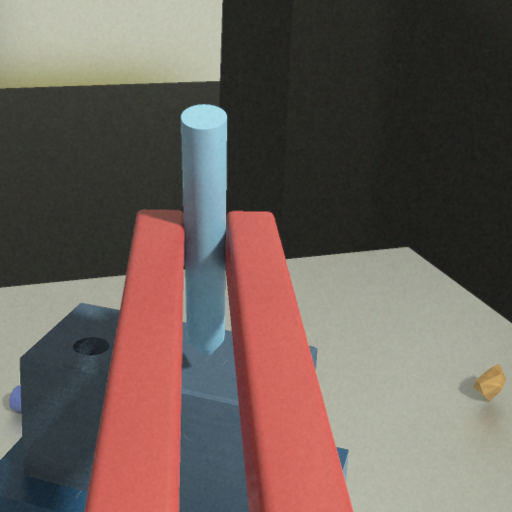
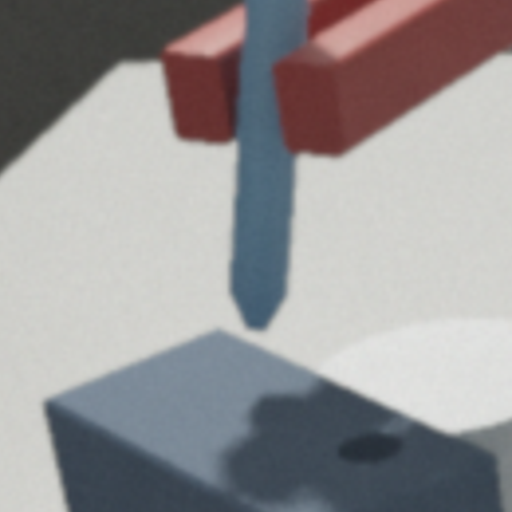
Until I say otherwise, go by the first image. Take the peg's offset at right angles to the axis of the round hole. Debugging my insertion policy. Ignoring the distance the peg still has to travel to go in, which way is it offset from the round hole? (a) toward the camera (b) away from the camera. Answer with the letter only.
a
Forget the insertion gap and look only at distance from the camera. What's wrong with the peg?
Too close to the camera.
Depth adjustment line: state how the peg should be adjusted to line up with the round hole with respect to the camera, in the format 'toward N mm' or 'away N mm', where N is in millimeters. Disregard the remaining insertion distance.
away 14.2 mm
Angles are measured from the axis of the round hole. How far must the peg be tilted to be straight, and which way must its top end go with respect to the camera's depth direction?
19 degrees, top end away from the camera
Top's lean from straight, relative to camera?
19° toward the camera.
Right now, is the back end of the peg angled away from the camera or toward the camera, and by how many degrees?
Toward the camera, 19 degrees
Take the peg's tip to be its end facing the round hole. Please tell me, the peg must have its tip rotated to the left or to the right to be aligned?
To the left.
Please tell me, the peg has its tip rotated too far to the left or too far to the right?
Too far to the right.
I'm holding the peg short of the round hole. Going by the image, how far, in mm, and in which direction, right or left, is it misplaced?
25.2 mm, right
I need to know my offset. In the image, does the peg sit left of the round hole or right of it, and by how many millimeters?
Right of it, 25.2 mm
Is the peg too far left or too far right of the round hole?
right
